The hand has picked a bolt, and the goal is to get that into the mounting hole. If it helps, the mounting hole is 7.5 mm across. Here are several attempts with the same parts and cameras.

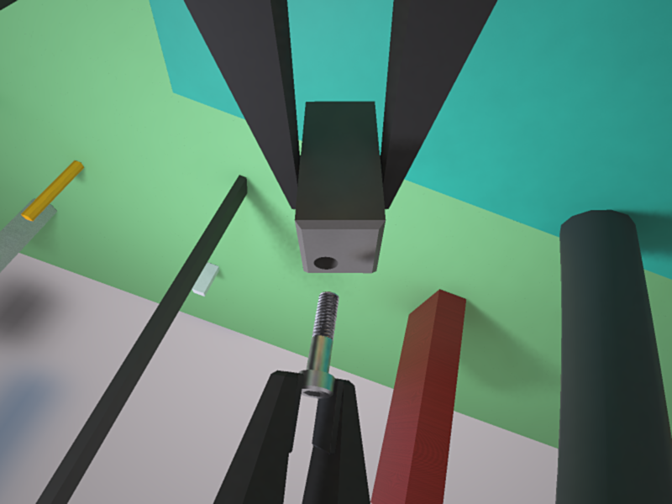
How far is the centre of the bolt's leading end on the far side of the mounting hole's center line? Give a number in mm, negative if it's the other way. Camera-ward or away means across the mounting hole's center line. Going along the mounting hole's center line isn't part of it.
0.0
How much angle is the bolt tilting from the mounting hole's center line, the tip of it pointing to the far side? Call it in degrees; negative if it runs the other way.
3
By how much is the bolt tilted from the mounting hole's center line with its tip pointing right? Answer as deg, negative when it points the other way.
7
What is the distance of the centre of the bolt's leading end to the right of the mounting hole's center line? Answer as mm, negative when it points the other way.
1.2

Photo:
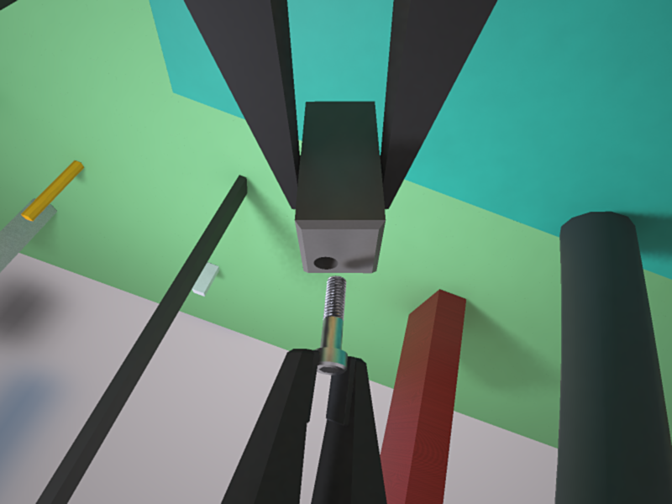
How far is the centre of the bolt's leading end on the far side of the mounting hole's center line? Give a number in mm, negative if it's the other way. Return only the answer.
2.2
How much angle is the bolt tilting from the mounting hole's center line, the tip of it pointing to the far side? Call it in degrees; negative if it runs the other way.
3
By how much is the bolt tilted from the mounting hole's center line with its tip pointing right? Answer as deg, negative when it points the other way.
4
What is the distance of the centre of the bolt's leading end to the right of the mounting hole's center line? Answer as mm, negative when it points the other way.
3.5

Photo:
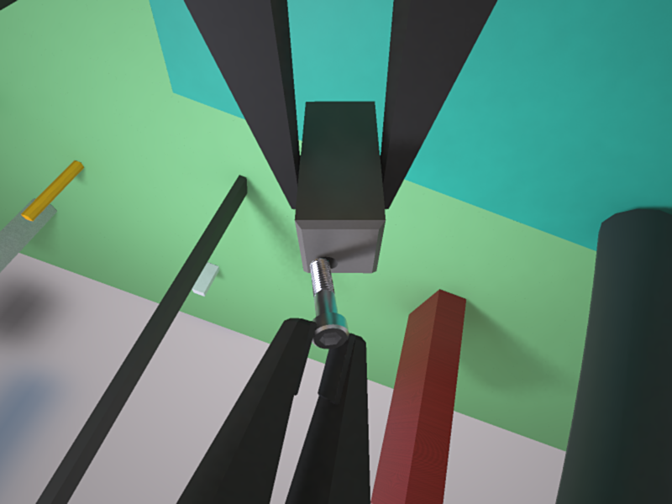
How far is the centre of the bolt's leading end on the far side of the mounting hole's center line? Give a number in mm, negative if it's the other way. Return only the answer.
-1.4
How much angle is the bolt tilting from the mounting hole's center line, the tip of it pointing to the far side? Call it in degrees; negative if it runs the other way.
18
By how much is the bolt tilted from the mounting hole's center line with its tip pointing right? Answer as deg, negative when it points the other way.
-7
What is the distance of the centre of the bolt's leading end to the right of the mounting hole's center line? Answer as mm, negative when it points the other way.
-1.8

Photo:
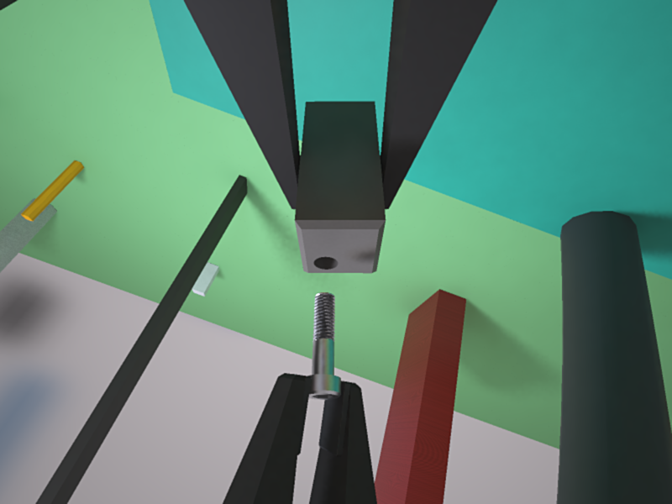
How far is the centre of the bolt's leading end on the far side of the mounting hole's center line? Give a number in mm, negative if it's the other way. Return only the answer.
0.0
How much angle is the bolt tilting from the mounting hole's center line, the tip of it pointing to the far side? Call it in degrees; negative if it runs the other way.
0
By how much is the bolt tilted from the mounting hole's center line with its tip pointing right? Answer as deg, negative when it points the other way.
0
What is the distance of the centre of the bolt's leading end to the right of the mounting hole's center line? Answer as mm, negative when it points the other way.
0.0

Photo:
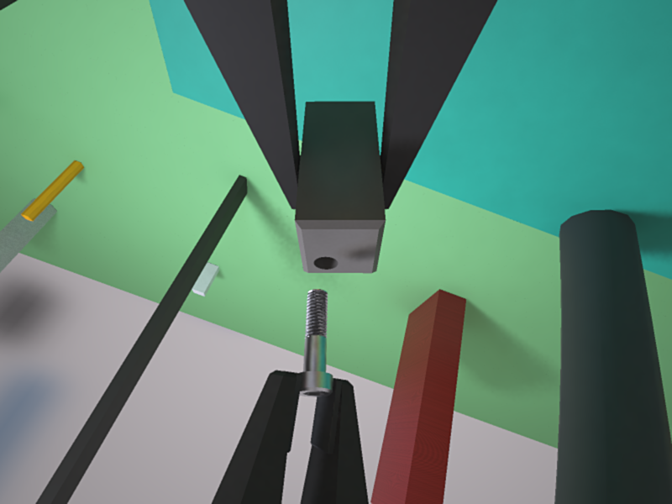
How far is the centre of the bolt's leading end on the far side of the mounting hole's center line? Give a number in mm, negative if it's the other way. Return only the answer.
-1.2
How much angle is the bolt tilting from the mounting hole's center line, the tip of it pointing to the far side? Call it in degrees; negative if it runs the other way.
0
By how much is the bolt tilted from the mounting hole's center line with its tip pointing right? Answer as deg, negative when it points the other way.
0
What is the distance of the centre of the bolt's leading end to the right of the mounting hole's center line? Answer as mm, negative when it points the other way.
-2.1

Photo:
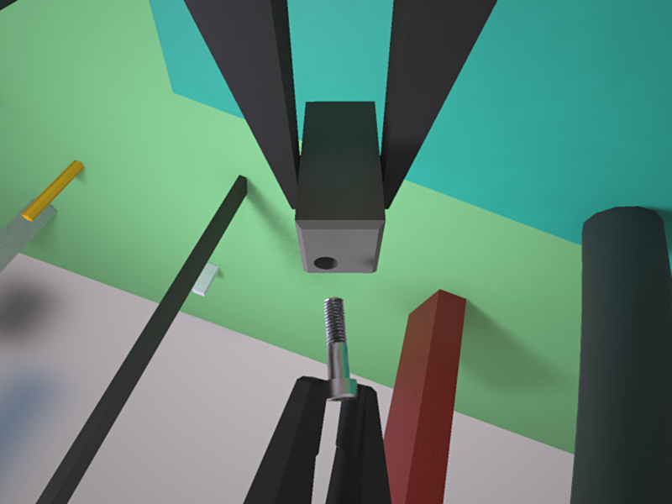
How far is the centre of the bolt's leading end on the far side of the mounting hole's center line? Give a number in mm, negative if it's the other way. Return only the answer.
2.9
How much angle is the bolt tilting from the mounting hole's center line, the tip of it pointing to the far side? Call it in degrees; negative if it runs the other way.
-2
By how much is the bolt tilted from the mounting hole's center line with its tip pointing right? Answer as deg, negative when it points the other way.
-4
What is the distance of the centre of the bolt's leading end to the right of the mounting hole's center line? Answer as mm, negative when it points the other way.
2.6

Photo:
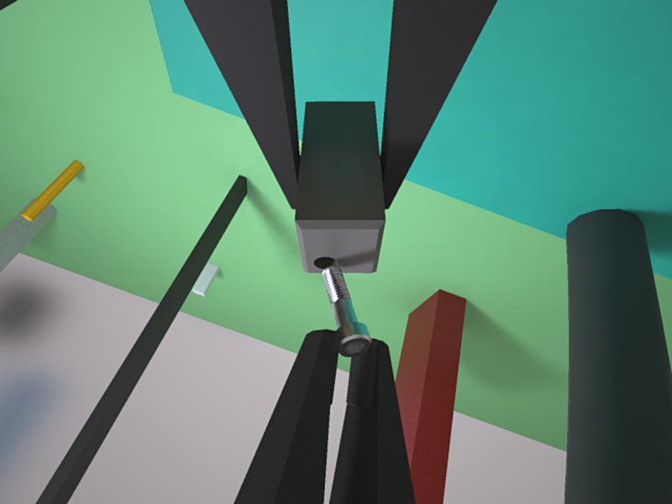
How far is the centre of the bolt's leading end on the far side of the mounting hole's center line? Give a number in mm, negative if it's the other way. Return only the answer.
0.9
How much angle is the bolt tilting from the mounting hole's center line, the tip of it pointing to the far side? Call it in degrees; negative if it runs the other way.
16
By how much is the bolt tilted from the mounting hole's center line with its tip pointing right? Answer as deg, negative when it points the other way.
-13
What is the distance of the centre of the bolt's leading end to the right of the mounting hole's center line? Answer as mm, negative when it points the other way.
1.9

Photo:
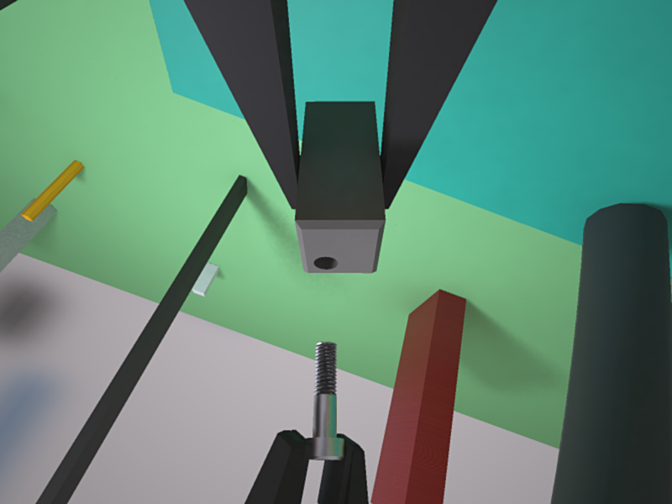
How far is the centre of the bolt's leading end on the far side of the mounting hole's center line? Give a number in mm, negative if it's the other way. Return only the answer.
2.9
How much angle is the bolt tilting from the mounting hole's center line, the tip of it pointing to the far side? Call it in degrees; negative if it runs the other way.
0
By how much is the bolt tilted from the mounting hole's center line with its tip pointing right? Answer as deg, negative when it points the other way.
0
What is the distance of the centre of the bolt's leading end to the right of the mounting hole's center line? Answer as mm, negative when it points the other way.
0.8
